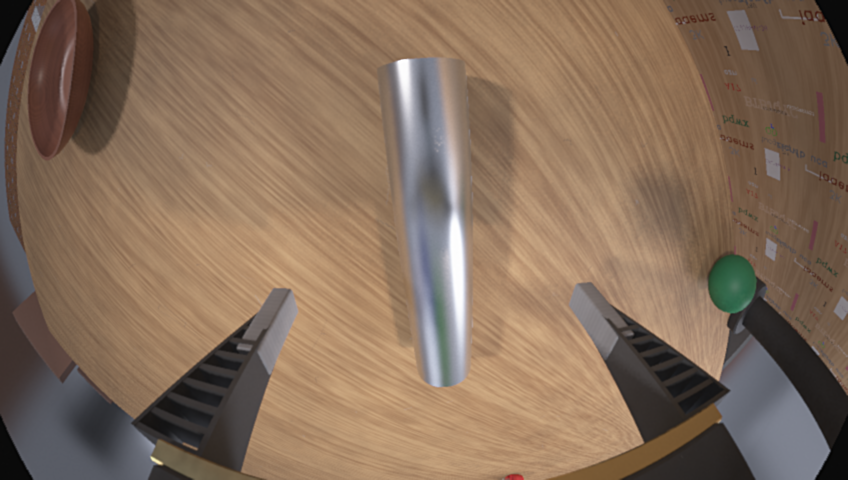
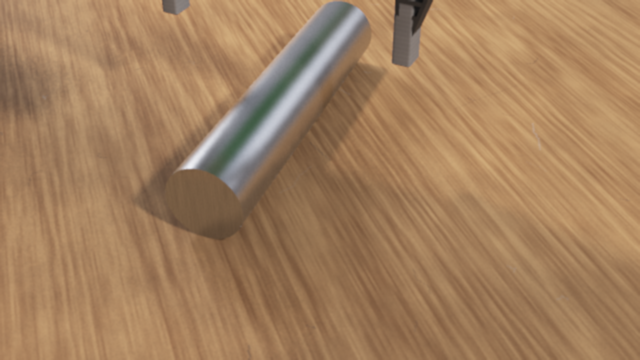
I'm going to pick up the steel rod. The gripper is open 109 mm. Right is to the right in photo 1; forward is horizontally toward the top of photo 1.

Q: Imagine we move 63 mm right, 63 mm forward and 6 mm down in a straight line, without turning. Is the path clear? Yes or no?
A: Yes
